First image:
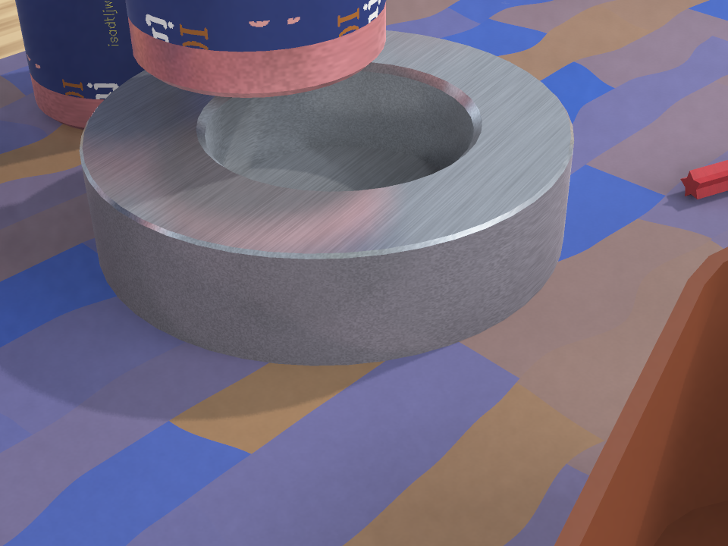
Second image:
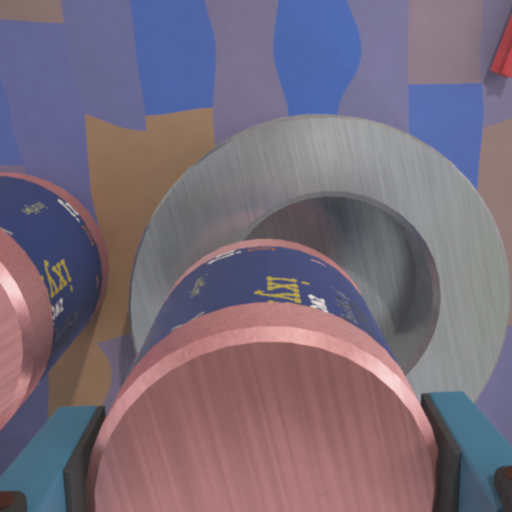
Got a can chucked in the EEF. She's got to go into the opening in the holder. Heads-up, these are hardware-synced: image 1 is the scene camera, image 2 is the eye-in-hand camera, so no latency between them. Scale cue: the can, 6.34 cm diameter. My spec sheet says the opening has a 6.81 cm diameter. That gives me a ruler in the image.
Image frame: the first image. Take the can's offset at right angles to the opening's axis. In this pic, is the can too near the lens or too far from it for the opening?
Too far
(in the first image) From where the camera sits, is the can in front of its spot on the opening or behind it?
behind
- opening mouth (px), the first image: (339, 119)
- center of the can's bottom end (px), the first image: (260, 46)
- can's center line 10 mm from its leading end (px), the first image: (257, 8)
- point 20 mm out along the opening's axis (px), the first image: (337, 45)
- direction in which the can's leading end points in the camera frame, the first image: [0.01, 0.82, 0.57]
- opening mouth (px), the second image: (330, 302)
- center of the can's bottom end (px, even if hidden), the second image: (265, 342)
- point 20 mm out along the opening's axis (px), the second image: (337, 322)
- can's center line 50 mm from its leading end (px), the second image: (266, 420)
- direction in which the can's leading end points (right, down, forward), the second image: [-0.09, -0.19, 0.98]
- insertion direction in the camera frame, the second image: [-0.09, -0.19, 0.98]
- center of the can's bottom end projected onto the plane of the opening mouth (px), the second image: (265, 325)
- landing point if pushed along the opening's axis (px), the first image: (264, 103)
